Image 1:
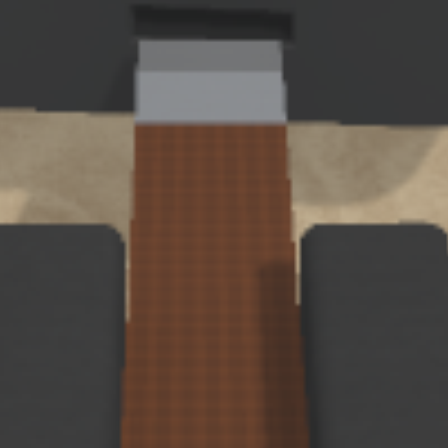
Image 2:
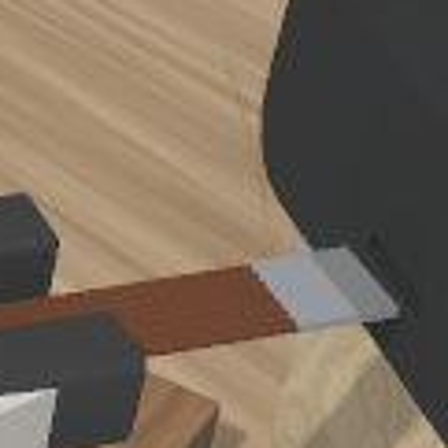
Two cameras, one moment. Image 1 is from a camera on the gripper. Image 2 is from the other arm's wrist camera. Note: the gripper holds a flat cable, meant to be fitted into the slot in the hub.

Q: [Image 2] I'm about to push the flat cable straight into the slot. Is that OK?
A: Not yet. Swing the flat cable's tail end 3° up in the image and 4° away from the camera, pivoting on its tip. Then guide it straight in.
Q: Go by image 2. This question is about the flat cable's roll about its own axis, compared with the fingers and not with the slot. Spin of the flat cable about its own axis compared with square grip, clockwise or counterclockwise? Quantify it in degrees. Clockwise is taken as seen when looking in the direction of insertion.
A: 0°
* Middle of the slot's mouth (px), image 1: (212, 26)
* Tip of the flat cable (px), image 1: (209, 46)
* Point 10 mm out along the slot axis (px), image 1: (199, 104)
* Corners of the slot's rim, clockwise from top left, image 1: (132, 8), (292, 14), (292, 44), (133, 38)
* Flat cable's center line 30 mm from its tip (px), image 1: (213, 325)
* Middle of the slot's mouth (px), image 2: (391, 274)
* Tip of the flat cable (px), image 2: (371, 281)
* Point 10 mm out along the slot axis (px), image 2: (287, 285)
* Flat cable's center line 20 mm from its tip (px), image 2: (171, 314)
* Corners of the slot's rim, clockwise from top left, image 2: (369, 228), (420, 300), (413, 321), (362, 249)
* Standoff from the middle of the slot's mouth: 1.8 mm
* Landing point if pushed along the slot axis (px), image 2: (389, 279)
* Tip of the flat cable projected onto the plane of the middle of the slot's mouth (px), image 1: (211, 33)
